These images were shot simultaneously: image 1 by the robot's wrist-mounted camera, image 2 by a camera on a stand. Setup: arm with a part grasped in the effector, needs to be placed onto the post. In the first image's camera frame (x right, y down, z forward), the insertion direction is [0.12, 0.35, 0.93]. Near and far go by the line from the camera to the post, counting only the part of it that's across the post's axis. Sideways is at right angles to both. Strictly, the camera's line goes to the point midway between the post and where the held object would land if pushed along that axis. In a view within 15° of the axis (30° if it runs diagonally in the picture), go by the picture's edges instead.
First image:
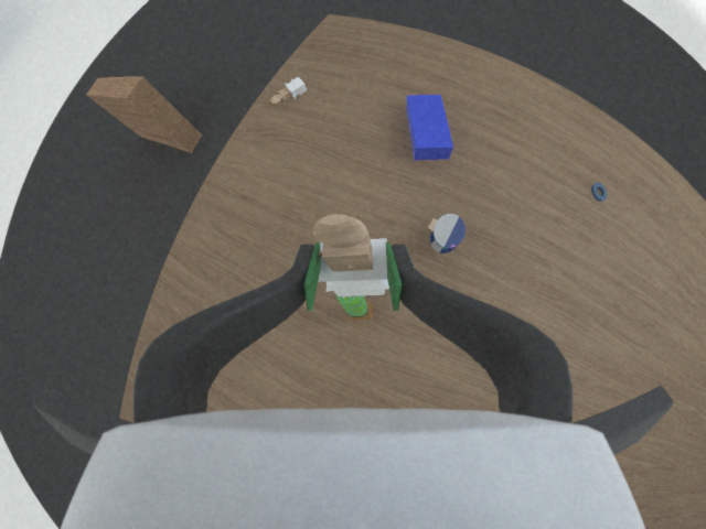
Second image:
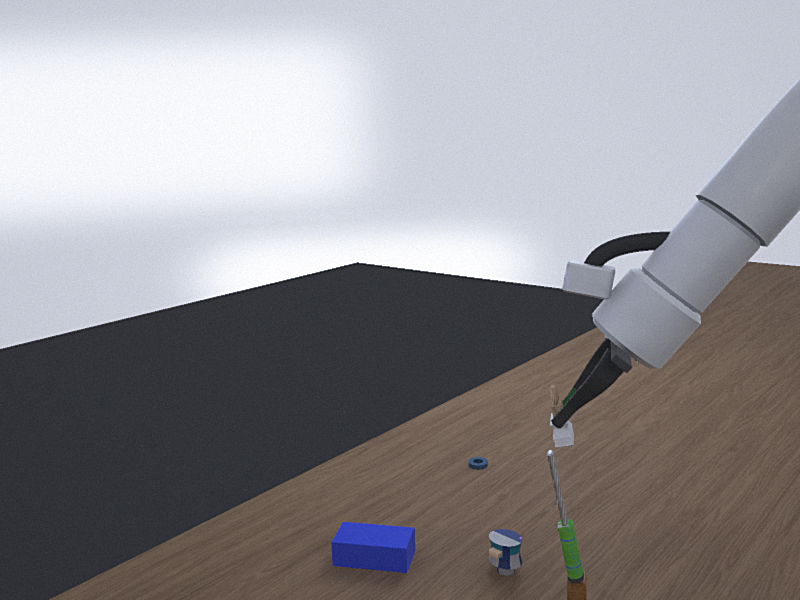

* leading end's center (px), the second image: (564, 440)

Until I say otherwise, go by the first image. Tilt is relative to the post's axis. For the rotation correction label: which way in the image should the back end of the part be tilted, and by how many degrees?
Right, 2°

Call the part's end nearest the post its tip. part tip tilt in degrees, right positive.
2
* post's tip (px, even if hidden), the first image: (329, 255)
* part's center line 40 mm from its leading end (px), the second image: (554, 395)
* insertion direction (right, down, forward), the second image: [0.23, 0.96, 0.18]

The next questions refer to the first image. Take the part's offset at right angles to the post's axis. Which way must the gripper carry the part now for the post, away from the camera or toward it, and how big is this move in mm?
Away from the camera, 15.8 mm.
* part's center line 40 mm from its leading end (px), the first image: (340, 233)
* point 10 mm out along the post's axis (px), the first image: (325, 246)
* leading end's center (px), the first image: (360, 278)
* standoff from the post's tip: 2.0 mm

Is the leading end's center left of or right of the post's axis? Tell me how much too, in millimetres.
right, 8.2 mm
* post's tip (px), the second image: (550, 451)
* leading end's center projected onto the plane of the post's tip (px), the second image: (565, 443)
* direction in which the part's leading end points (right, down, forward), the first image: [0.17, 0.36, 0.92]
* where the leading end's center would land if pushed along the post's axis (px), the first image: (361, 280)
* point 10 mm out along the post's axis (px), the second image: (547, 440)

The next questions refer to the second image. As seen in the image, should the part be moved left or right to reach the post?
Left

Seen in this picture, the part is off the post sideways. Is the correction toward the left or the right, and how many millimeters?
Toward the left, 13.2 mm
